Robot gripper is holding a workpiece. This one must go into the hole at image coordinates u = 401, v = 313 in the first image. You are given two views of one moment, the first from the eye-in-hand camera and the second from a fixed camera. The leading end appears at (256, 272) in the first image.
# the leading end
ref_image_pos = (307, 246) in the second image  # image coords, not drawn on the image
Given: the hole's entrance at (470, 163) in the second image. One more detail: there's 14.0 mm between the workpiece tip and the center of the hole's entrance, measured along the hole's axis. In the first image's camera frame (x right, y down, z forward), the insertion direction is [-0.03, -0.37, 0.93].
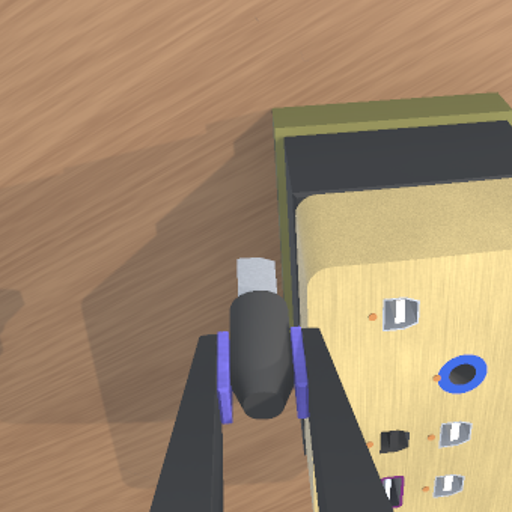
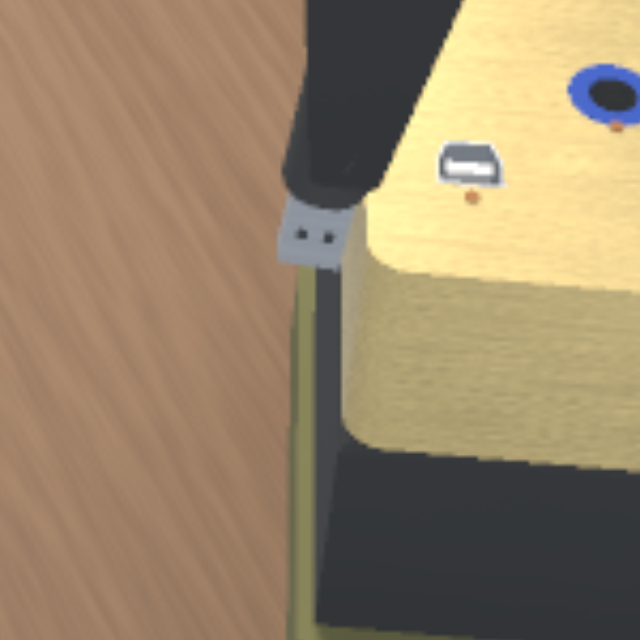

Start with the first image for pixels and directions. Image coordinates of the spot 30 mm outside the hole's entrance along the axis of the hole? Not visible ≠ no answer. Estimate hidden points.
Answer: (427, 399)
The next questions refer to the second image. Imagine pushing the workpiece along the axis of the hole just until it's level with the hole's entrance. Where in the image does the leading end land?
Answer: (298, 322)
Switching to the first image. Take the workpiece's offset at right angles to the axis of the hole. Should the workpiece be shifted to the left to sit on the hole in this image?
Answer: No
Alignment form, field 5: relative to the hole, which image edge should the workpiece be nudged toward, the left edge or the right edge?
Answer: Right edge
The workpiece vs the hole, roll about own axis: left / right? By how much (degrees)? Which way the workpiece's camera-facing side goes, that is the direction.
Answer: 0°
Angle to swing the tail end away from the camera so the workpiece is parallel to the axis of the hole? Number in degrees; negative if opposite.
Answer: -5
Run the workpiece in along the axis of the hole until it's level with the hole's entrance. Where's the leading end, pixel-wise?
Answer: (254, 237)
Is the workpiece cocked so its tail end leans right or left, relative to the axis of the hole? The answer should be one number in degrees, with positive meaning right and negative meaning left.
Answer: -1
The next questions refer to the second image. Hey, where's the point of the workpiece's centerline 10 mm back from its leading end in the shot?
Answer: (321, 191)
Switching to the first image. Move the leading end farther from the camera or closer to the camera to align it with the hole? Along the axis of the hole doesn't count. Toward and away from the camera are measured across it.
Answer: Farther
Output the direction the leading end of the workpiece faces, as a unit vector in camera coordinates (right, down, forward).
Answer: [-0.03, -0.45, 0.89]
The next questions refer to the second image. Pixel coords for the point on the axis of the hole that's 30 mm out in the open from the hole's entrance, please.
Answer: (496, 2)
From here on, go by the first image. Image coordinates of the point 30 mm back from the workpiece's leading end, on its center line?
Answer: (262, 380)
